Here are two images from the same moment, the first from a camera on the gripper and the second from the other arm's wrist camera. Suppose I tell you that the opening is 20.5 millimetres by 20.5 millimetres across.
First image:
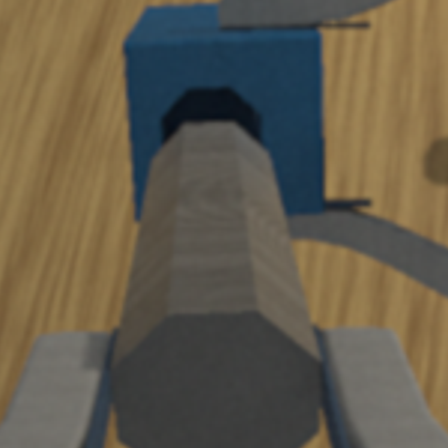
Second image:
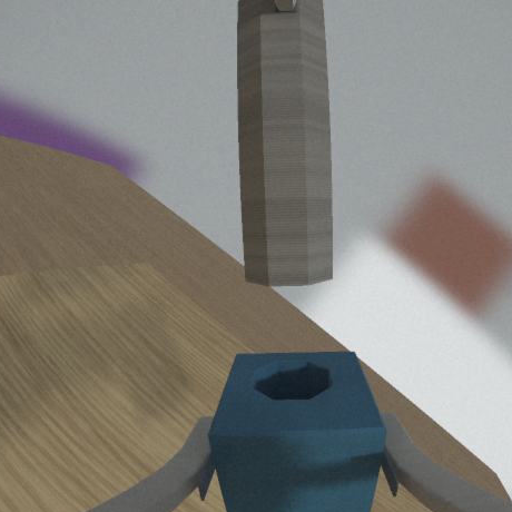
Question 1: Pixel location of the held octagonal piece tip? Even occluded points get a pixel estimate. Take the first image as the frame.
[211, 178]
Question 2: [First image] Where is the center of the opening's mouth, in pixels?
[210, 138]
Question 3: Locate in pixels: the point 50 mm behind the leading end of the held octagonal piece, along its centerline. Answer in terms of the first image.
[214, 309]
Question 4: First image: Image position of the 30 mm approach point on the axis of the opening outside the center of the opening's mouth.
[211, 183]
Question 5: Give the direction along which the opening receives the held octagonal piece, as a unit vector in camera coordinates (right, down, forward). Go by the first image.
[0.03, -0.20, 0.98]
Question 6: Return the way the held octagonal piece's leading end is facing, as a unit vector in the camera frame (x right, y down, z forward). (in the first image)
[0.02, -0.20, 0.98]
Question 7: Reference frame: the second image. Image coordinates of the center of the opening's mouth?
[291, 377]
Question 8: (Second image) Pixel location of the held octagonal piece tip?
[289, 276]
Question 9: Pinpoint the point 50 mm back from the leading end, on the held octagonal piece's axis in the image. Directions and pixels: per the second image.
[282, 71]
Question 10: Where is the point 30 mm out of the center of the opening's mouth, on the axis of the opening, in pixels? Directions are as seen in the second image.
[288, 264]
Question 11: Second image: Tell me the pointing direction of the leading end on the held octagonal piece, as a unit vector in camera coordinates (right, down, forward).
[0.03, 0.93, 0.37]
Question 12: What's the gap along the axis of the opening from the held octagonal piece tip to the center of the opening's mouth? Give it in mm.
27 mm
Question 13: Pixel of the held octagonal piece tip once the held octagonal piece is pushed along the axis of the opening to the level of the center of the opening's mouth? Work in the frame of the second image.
[291, 377]
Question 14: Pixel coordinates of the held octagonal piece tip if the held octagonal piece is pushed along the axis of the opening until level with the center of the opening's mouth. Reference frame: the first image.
[210, 138]
